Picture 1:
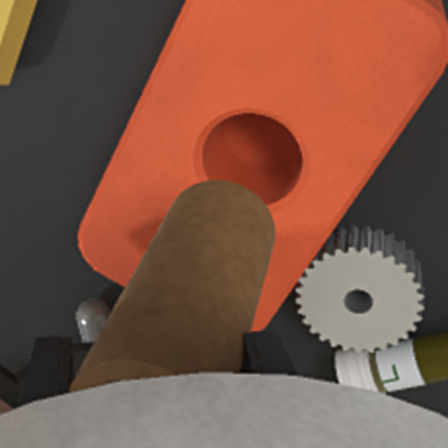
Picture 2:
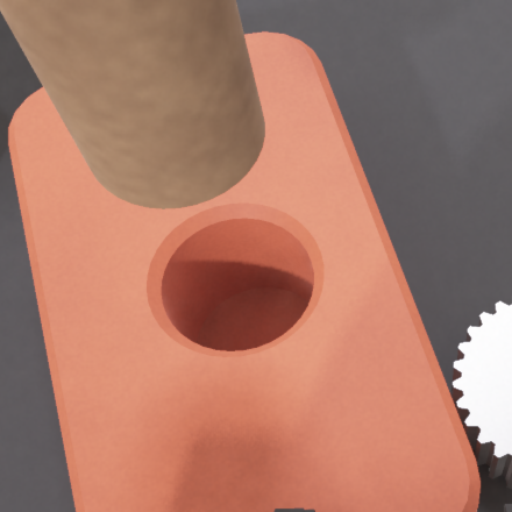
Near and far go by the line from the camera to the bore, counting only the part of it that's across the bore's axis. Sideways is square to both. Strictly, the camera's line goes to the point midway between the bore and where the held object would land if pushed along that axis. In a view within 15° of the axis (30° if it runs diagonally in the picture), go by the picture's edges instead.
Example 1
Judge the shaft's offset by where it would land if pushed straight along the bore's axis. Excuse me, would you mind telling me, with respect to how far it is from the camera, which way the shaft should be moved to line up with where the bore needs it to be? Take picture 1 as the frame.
Farther from the camera
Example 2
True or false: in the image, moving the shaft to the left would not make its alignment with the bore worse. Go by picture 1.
False
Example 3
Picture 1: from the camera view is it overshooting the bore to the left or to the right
to the left
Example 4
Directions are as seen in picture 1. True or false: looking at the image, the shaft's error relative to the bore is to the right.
False
